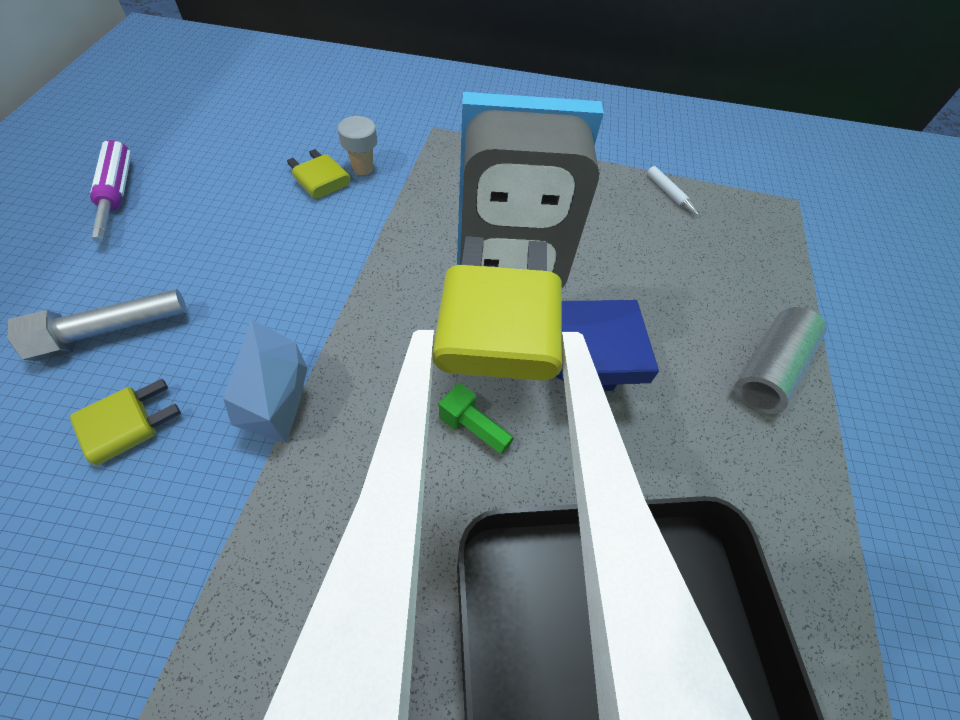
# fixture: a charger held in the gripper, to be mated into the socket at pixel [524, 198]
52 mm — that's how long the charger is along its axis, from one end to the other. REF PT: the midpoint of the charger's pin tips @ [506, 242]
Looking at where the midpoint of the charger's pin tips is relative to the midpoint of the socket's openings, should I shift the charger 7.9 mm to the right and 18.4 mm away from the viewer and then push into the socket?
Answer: No. Tilt the charger's tail end 4° to the right, pivoting on its tip. Twist it 3° clockwise, as seen from its tail end. Then make that move, and push it straight in.

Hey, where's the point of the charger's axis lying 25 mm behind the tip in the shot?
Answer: [501, 297]

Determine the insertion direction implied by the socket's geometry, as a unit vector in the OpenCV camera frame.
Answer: [0.01, -0.84, 0.54]

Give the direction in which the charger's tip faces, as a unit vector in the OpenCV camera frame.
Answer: [0.08, -0.84, 0.54]

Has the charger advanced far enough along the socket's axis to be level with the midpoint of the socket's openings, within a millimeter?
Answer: no

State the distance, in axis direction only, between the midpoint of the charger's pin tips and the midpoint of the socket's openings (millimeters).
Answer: 44.6

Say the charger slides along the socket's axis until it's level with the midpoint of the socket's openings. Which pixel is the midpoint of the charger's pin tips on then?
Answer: [504, 162]

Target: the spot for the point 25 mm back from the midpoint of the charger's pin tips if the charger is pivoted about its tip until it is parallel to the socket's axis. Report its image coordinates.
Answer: [507, 297]
